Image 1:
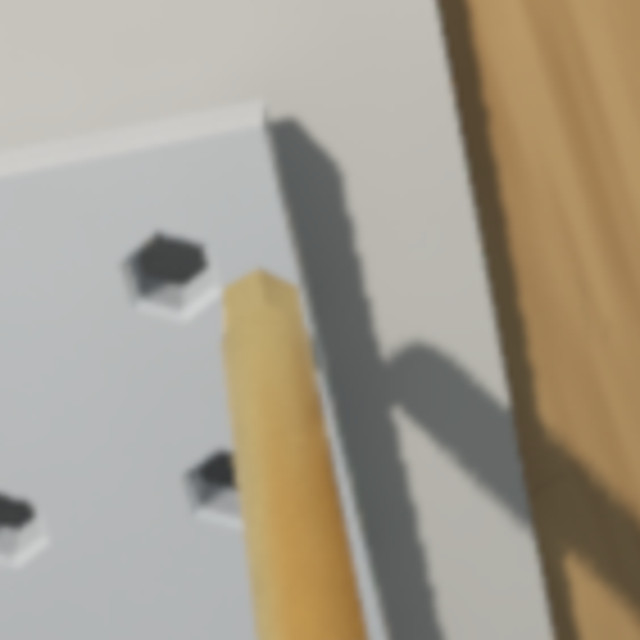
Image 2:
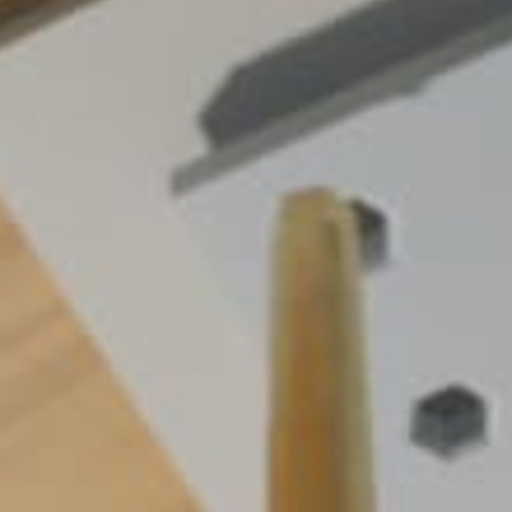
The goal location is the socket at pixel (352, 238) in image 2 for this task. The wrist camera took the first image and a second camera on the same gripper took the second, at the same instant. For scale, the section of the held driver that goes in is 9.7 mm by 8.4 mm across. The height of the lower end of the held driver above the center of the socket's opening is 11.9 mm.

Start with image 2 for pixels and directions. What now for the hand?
Tilt the held driver's back end 5° to the far side, pivoting on its tip. Twist it 12° counterclockwise, as seen from its back end. Shift the held driver 4.2 mm right and 9.9 mm to the far side. Then guide it straight in.
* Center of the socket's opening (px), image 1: [171, 277]
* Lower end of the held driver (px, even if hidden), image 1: [259, 304]
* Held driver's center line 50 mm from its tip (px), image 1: [298, 554]
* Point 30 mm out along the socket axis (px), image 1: [157, 409]
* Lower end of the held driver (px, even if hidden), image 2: [312, 220]
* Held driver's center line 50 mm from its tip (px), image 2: [319, 457]
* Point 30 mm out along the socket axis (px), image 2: [370, 382]
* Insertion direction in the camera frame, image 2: [0.00, -0.56, 0.83]
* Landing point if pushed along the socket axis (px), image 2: [307, 168]
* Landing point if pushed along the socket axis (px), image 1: [260, 255]
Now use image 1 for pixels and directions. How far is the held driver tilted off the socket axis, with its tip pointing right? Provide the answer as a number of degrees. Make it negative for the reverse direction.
-5
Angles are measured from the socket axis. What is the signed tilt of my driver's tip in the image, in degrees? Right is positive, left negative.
-5°
